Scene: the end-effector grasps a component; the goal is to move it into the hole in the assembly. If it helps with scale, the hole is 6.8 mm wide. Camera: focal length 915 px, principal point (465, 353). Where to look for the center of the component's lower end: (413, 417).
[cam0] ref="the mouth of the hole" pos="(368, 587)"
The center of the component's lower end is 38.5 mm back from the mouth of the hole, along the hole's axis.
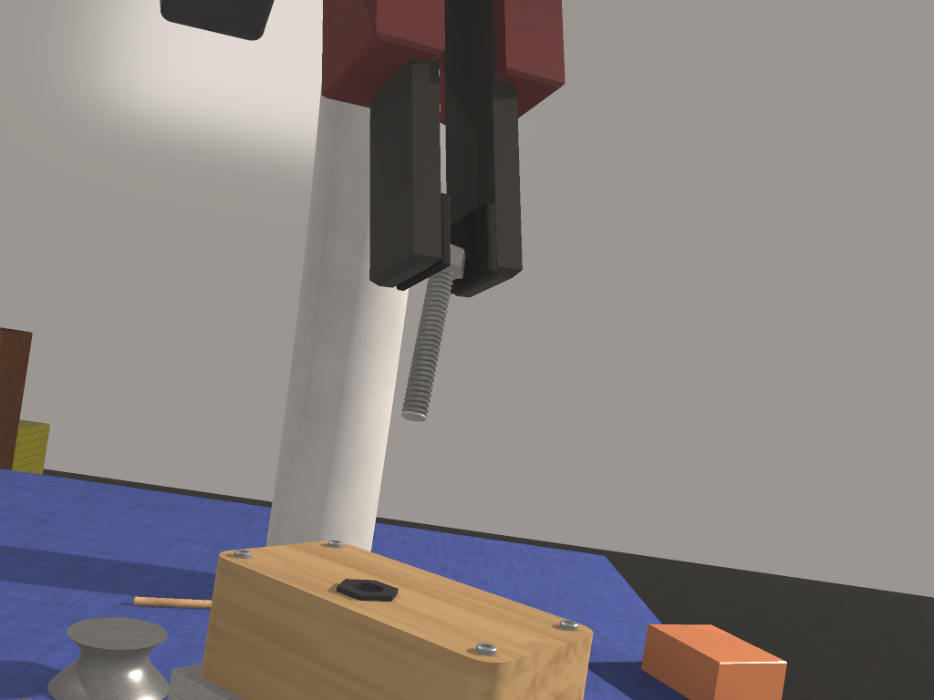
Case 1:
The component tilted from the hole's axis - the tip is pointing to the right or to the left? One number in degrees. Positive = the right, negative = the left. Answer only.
-2.6
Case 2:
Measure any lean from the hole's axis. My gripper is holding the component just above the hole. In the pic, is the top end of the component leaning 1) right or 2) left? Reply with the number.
1
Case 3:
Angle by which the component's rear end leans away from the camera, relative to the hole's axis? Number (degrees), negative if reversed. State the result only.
21.2
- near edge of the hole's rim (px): (367, 591)
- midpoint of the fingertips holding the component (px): (445, 281)
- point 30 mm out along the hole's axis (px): (388, 453)
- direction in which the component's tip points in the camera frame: [-0.16, 0.92, -0.36]
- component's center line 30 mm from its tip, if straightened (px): (434, 283)
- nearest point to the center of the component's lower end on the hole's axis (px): (394, 415)
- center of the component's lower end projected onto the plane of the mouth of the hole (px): (387, 589)
